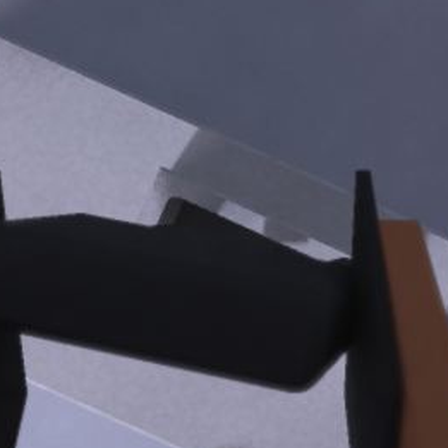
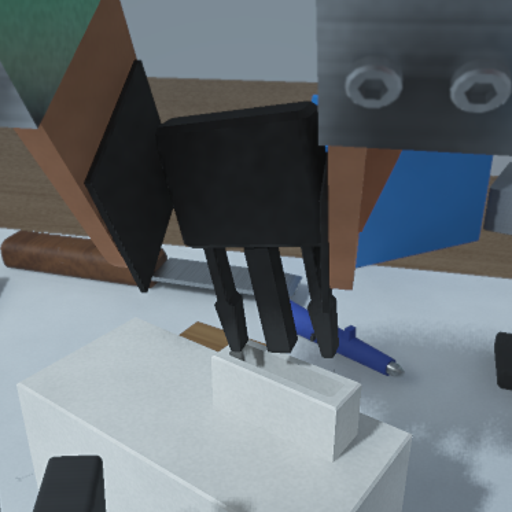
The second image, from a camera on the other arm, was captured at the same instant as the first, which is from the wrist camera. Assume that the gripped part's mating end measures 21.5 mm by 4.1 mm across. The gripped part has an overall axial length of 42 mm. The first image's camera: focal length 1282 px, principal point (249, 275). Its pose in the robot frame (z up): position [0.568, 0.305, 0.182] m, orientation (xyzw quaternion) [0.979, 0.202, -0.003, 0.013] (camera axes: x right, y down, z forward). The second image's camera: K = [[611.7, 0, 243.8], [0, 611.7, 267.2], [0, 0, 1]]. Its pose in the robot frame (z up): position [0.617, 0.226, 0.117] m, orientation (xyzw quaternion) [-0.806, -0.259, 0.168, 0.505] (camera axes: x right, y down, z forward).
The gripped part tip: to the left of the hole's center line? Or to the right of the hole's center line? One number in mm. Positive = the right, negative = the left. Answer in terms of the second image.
0

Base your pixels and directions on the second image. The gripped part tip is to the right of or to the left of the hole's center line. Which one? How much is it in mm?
0 mm

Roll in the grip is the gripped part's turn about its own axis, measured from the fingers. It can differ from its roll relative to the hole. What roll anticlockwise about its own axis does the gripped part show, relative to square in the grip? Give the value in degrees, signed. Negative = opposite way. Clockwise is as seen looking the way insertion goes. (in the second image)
-10

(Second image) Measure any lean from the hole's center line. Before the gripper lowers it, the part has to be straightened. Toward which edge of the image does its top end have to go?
Right

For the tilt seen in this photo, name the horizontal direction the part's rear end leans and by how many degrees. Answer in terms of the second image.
Left, 12°

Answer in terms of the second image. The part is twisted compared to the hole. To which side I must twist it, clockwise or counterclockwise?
Clockwise

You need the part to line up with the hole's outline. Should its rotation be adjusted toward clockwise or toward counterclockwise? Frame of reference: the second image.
It should be adjusted toward clockwise.

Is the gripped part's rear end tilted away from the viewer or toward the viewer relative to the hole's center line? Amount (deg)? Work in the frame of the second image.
Toward, 2 deg

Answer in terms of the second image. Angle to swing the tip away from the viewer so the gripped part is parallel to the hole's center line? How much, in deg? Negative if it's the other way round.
-2
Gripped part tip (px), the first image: (260, 262)
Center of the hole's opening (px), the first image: (261, 260)
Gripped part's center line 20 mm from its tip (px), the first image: (212, 279)
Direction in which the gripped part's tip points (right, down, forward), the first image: [0.21, -0.08, 0.98]
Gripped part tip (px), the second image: (283, 347)
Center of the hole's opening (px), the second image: (283, 368)
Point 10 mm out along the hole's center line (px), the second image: (285, 320)
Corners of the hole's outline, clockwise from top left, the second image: (226, 354), (242, 342), (345, 384), (331, 398)
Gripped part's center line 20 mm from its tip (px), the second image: (260, 247)
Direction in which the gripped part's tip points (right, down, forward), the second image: [0.21, 0.87, 0.44]
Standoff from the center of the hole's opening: 4 mm
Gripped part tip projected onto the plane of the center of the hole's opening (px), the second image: (283, 368)
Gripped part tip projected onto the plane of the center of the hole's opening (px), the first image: (260, 261)

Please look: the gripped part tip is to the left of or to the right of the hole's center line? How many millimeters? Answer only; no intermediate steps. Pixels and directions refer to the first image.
0 mm
